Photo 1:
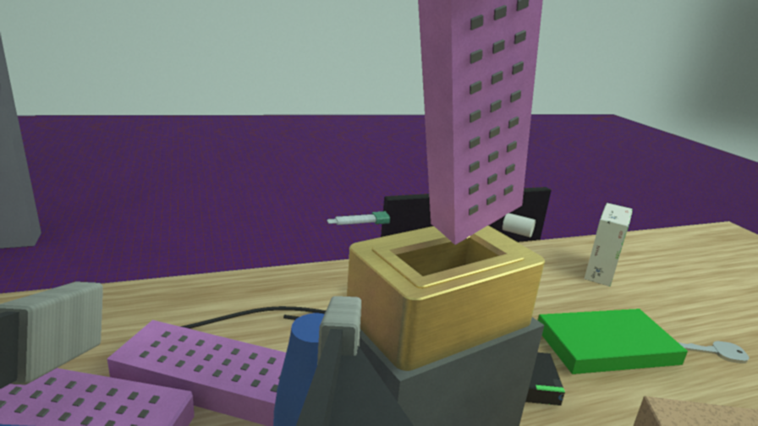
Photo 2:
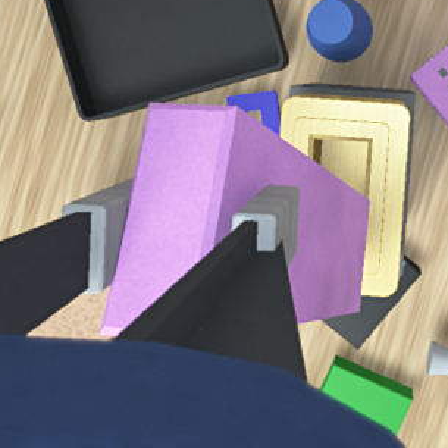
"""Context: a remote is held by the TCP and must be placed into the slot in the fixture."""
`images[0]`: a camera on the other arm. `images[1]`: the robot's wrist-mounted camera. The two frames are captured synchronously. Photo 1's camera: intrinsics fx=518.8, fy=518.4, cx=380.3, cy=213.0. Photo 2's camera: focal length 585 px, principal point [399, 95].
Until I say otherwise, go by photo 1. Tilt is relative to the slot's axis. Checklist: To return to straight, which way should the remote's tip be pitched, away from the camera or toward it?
The tip should be pitched 21° toward the camera.

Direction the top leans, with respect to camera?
Toward the camera.

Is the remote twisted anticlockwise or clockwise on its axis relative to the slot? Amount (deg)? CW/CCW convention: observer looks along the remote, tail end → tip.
anticlockwise, 1°

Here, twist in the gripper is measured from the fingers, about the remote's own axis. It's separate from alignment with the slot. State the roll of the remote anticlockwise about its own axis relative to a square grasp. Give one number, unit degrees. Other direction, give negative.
-2

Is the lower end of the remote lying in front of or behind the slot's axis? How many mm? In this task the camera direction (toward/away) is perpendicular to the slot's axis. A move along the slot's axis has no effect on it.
behind, 17.1 mm

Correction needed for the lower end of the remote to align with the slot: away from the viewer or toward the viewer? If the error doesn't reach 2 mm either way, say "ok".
toward

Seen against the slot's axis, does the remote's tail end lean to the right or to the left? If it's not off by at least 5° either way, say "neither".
left

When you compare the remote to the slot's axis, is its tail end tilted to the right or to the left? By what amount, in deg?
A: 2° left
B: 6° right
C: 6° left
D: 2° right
C

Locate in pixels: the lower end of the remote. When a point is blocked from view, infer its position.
[476, 216]

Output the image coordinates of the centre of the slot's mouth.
[448, 251]

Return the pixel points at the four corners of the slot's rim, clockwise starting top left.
[395, 250], [470, 233], [501, 252], [423, 273]

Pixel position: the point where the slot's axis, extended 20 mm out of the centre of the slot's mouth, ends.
[454, 212]

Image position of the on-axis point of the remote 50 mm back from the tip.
[478, 129]

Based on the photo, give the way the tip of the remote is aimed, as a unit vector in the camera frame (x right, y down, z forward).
[0.11, 0.73, 0.67]

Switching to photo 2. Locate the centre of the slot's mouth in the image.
[336, 196]

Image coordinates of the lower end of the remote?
[343, 253]

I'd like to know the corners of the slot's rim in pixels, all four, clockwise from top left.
[313, 138], [367, 142], [359, 253], [306, 249]

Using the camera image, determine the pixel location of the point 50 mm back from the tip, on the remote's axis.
[305, 244]

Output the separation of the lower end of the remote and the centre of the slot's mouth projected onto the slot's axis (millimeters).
12.3 mm

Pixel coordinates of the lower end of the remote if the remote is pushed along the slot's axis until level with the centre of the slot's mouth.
[346, 243]

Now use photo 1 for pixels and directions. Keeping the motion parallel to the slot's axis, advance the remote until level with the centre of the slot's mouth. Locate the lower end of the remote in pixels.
[472, 239]

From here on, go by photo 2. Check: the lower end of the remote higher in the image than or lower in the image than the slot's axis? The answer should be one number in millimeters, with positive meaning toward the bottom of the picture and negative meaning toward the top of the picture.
19.6

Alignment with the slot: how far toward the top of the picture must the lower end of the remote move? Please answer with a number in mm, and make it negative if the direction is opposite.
19.6
